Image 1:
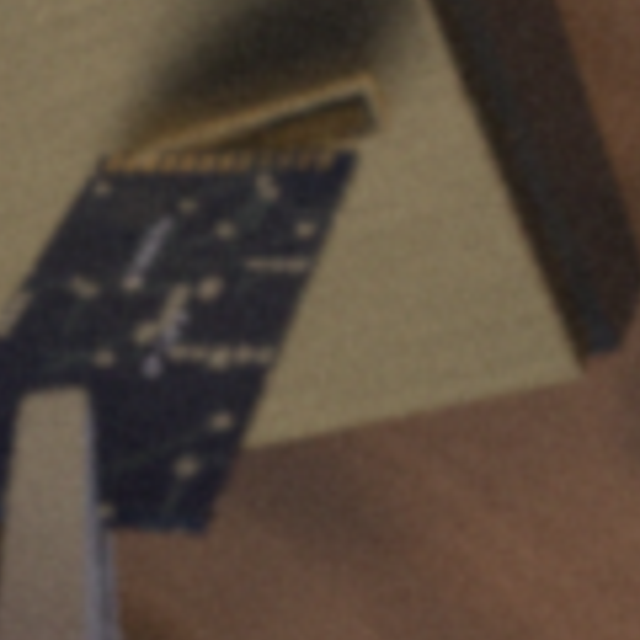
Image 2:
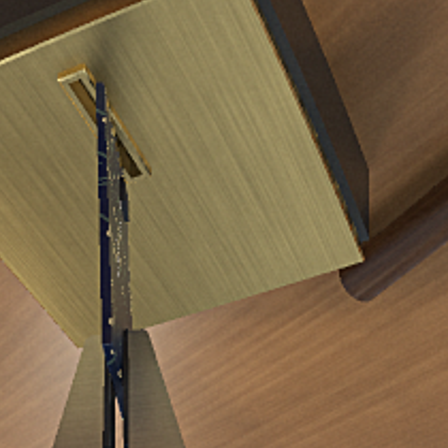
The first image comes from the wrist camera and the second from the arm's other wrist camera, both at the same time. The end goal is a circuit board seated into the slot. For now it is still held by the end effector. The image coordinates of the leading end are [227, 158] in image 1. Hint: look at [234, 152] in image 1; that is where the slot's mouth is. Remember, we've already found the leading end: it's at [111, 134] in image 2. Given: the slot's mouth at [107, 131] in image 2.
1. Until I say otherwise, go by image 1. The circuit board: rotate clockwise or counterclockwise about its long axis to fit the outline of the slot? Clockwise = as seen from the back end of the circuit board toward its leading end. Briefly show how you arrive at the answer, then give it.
Across its leading end, its midline runs from [103, 161] to [359, 156]
Matched to the slot, that would run from [114, 193] to [350, 121]
So it's rolled about 17° clockwise
Answer: Counterclockwise
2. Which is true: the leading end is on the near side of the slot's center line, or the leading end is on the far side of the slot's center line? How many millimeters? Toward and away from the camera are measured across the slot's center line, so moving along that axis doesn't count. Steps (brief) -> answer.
Image 1: leading end at [227, 158], slot at [234, 152]
Image 2: leading end at [111, 134], slot at [107, 131]
Let g be the gap along the axis, d the offset away from image 1's camera, and s the offset to the right in image 1
s ≈ -0.4 mm
In image 1 it looks 0.9 mm out along the axis: 0.51 g + 0.86 d = 0.9
In image 2 it looks 0.8 mm across the axis (right is positive): 0.91 d + 0.41 s = 0.8
Solving: g = 0.0 mm, d = 1.1 mm
Answer: 1.1 mm to the far side
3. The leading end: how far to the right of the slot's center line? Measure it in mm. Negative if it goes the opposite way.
-0.4
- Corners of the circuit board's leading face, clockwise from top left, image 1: [102, 154], [358, 148], [360, 163], [104, 167]
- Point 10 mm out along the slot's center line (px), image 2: [108, 165]
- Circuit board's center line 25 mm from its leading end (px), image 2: [114, 225]
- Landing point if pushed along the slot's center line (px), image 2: [111, 133]
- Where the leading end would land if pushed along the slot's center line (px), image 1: [227, 158]
